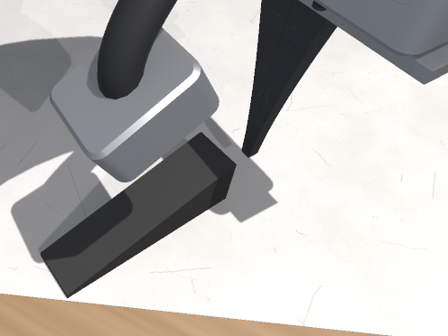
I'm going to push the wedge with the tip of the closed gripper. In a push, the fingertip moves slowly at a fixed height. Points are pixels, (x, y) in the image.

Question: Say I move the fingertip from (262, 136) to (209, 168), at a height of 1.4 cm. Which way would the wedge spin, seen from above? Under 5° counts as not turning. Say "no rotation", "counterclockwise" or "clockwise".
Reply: no rotation
